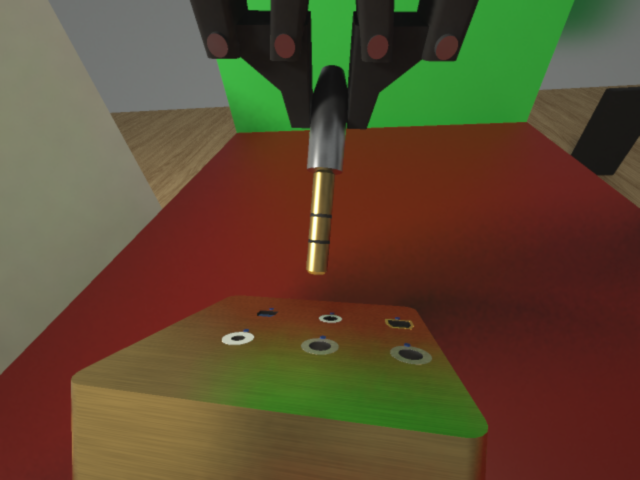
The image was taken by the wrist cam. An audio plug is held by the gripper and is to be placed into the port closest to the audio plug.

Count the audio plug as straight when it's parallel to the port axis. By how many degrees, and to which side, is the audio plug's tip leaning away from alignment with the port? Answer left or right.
3 degrees, left
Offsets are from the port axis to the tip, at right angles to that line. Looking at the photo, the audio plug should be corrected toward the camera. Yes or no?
No
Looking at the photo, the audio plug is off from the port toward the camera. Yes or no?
Yes
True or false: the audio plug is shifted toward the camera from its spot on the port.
True
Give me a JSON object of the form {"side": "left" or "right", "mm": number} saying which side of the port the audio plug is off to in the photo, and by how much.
{"side": "left", "mm": 2}
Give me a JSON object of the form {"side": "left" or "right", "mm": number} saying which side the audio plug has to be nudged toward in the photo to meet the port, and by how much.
{"side": "right", "mm": 2}
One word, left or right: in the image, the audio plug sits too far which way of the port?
left
